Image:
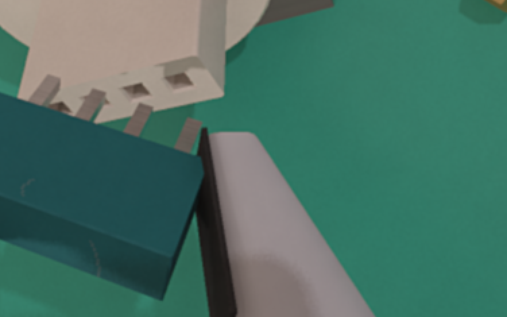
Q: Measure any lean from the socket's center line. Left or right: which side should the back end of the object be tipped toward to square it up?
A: Right
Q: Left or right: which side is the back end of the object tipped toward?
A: Left
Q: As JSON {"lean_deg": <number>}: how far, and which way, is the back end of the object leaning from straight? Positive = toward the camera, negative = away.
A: {"lean_deg": 16}
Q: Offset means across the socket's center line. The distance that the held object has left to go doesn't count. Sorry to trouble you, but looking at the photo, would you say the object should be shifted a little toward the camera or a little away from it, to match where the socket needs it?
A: away
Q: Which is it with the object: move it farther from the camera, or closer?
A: Move it farther from the camera, 7 mm.
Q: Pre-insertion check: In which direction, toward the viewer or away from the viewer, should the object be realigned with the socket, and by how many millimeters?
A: Away from the viewer, 7 mm
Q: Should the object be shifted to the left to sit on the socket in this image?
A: Yes
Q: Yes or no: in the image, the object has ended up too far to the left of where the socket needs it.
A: No
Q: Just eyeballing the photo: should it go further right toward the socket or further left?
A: It should go further left.
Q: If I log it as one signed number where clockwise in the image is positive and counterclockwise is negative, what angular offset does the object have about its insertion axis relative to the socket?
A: 32°
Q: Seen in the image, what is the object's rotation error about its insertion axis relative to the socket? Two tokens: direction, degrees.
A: clockwise 32
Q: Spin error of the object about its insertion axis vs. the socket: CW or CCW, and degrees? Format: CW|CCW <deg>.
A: CW 32
